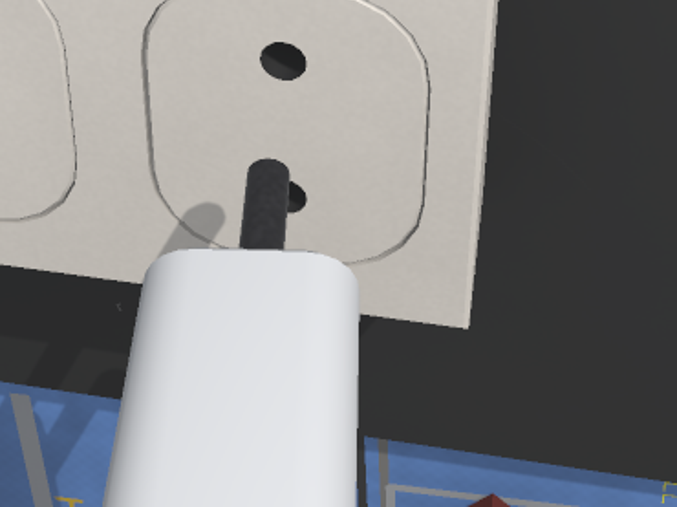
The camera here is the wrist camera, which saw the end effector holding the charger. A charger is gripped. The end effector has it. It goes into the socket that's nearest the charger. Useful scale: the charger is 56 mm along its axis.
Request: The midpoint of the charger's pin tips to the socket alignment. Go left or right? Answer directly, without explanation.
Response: Left
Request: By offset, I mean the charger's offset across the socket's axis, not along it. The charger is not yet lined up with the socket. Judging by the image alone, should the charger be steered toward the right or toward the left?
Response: Toward the left
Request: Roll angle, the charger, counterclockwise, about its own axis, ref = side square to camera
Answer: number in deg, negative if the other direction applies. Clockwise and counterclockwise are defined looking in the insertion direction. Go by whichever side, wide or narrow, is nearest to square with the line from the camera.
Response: 5
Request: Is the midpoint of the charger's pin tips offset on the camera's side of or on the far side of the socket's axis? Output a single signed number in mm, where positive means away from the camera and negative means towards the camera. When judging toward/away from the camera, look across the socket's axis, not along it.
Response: 7
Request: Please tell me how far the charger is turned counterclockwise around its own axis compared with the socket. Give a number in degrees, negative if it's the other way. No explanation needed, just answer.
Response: 0
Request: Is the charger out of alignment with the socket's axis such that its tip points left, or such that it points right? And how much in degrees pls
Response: 8° left
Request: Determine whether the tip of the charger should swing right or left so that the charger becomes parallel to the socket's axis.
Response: Right
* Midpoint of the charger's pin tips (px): (270, 235)
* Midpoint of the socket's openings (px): (284, 131)
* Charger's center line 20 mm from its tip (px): (256, 398)
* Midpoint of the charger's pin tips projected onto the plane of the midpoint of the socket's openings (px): (287, 178)
